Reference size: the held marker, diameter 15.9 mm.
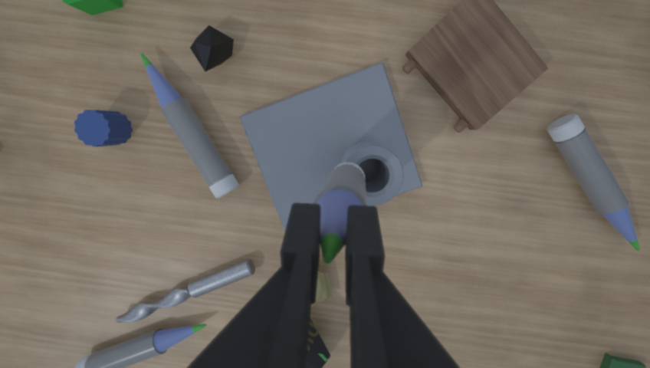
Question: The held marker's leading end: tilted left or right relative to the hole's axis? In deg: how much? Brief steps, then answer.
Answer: Leading end at x=347, y=179
50 mm back along its center line: x=341, y=204
If it were straight, that would be at x=352, y=203
The difference has a component of 11.3 px left
At about 3.22 px/mm, that's 11.3 / 3.22 = 3.5 mm
Its back end leans asin(3.5 / 50) = 4° that way, so its leading end points right
So: 4° right
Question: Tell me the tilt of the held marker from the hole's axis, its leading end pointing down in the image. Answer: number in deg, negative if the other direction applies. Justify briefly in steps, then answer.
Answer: Leading end at x=347, y=179
50 mm back along its center line: x=341, y=204
If it were straight, that would be at x=352, y=203
The difference has a component of 1.2 px down in the image
At about 3.13 px/mm, that's 1.2 / 3.13 = 0.4 mm
Its back end leans asin(0.4 / 50) = 0° that way
So: 0
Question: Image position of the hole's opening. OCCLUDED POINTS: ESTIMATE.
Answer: x=372, y=176
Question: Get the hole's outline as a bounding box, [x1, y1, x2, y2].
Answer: [355, 158, 390, 193]
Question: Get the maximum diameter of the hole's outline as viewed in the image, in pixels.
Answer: 35
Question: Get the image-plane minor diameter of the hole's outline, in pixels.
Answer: 34
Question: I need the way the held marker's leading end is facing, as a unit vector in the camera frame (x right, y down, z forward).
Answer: [0.11, -0.18, 0.98]
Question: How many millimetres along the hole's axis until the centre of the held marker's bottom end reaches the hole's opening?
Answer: Unclear when looking along the axis: about 1 to 19 mm. A side view would help.
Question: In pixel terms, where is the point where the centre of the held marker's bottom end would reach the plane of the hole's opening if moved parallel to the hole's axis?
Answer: x=347, y=176
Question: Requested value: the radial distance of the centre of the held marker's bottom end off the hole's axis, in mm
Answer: 12.4
